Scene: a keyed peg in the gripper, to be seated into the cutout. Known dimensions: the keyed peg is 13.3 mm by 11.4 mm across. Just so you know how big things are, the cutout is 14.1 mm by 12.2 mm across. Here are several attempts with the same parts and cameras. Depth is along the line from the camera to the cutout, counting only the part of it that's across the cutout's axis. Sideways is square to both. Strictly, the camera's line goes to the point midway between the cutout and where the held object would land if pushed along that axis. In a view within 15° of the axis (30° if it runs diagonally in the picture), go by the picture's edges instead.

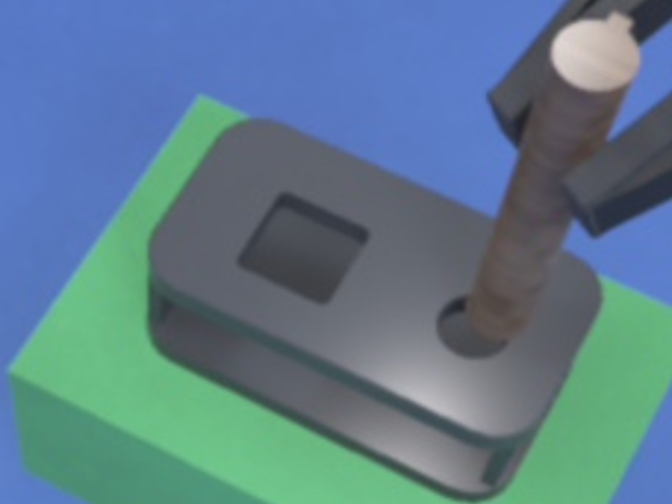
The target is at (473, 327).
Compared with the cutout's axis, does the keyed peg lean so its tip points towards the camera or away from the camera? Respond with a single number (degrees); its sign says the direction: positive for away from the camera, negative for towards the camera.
2
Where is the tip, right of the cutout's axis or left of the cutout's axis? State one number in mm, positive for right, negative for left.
3
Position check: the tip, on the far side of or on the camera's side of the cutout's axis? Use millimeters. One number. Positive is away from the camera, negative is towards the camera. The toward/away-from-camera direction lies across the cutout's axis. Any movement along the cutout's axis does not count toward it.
2
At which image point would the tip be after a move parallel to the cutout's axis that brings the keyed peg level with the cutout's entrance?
(494, 323)
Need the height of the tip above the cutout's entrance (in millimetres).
4 mm

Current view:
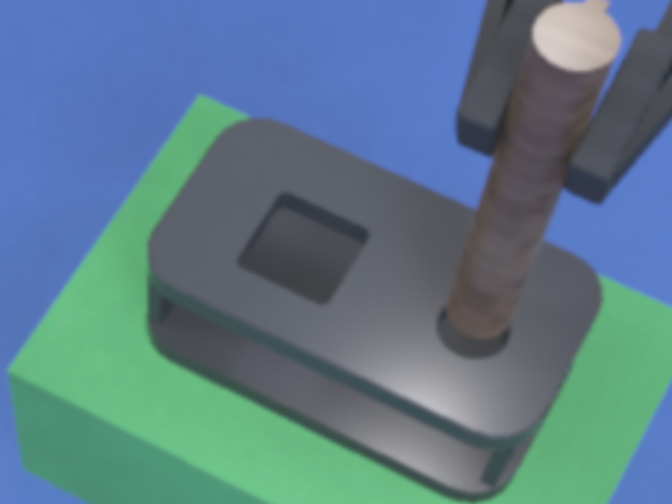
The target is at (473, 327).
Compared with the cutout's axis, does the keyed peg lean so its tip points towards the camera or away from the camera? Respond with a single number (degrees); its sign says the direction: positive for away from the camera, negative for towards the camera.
0
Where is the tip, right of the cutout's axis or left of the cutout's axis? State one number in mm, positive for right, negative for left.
0
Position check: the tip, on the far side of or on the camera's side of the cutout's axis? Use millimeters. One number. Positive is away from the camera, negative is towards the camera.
0
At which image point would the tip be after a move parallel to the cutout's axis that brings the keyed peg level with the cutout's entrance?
(473, 327)
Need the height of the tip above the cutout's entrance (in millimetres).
5 mm

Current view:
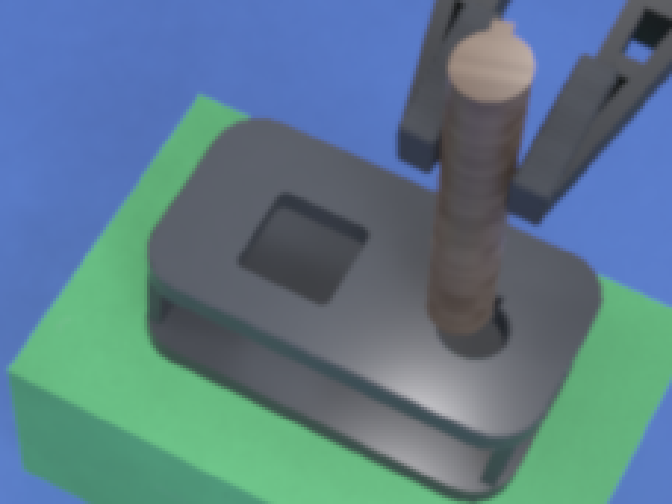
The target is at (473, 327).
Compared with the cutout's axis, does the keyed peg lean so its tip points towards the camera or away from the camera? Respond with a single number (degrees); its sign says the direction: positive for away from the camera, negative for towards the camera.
6
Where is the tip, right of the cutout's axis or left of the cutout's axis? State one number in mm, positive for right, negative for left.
-3
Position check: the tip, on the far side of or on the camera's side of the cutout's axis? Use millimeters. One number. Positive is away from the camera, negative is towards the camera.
3
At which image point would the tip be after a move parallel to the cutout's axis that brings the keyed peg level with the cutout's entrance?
(458, 308)
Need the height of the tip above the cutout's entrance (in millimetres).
1 mm

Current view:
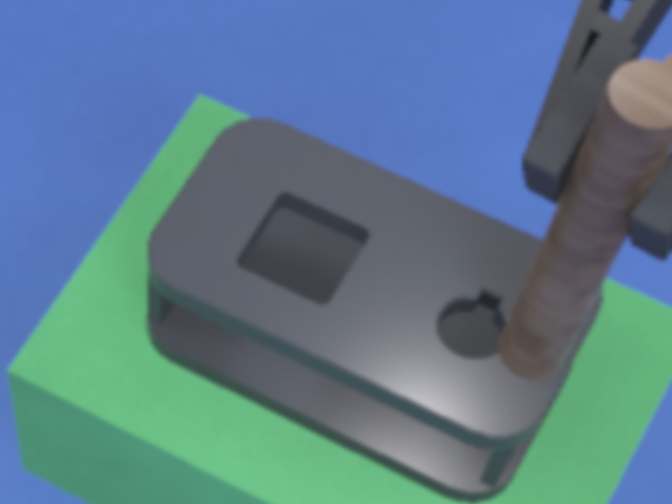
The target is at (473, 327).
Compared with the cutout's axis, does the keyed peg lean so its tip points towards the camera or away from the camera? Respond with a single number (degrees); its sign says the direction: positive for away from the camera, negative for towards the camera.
0
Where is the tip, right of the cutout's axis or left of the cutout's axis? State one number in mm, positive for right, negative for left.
11
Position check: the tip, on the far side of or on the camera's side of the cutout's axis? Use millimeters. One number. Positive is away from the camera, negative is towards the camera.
-2
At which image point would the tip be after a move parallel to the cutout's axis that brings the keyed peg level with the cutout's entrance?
(529, 355)
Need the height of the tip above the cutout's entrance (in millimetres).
1 mm

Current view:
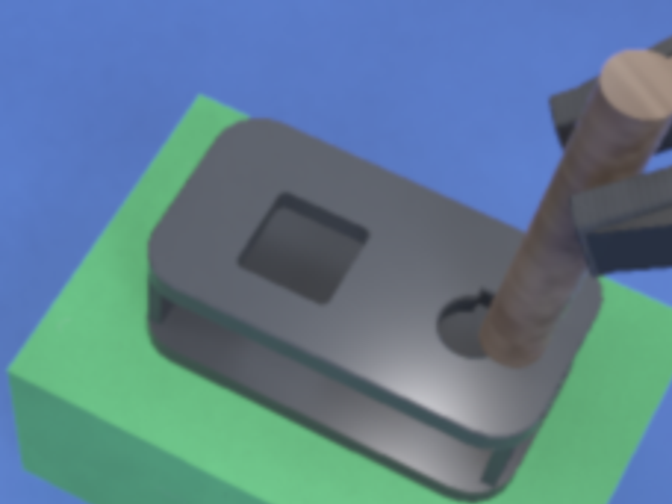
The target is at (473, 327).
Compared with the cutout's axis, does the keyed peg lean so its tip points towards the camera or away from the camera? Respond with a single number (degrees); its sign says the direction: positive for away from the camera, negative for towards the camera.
0
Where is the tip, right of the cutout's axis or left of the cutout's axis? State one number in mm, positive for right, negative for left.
7
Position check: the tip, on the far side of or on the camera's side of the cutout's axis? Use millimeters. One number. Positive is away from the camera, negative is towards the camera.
-1
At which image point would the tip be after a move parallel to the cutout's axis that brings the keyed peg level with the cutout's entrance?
(509, 346)
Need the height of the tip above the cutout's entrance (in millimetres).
2 mm

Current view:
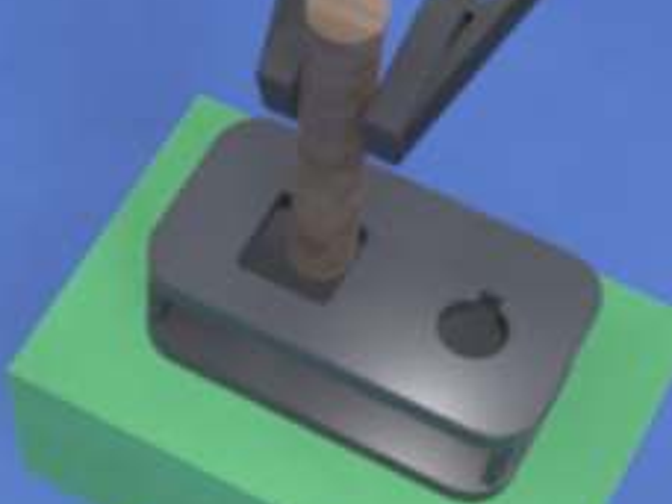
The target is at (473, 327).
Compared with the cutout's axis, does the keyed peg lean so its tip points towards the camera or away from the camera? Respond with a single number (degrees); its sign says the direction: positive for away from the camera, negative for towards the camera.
6
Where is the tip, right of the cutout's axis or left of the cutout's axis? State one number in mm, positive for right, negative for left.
-29
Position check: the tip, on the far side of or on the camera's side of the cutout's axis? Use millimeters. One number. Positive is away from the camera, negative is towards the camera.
7
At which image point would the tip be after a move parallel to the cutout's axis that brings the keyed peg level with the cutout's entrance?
(320, 259)
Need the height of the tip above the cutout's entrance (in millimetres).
2 mm

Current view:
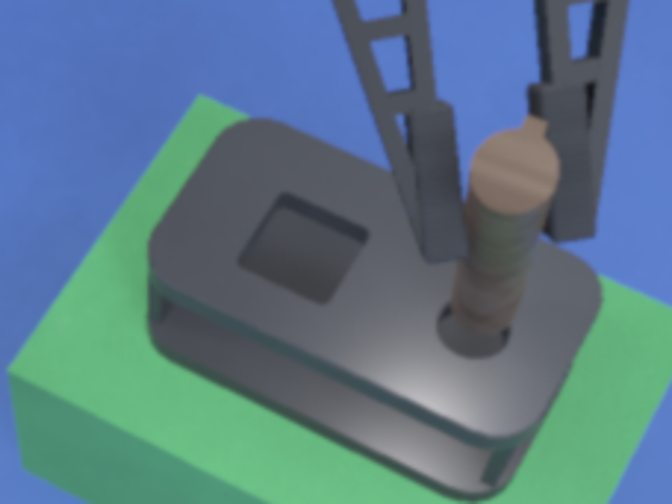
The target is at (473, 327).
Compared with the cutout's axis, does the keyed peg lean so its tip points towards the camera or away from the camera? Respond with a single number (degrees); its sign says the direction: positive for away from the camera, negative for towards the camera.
20
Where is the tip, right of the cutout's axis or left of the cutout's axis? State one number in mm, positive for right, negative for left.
0
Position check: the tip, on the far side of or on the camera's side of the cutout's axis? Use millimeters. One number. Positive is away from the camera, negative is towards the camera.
2
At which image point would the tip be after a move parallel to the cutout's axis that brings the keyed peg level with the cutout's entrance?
(479, 317)
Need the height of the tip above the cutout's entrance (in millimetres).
5 mm

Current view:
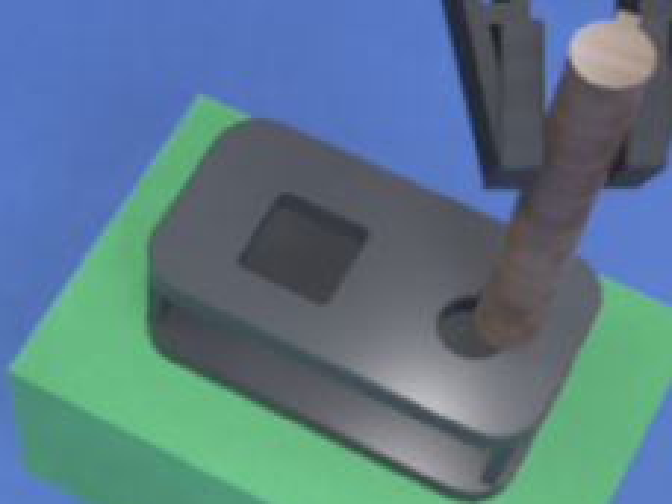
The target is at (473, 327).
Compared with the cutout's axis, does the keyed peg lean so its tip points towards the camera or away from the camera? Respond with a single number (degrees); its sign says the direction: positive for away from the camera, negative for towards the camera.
0
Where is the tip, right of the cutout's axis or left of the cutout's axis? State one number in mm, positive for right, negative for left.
5
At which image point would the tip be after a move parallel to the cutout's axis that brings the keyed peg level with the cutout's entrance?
(504, 330)
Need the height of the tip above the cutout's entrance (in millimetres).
3 mm
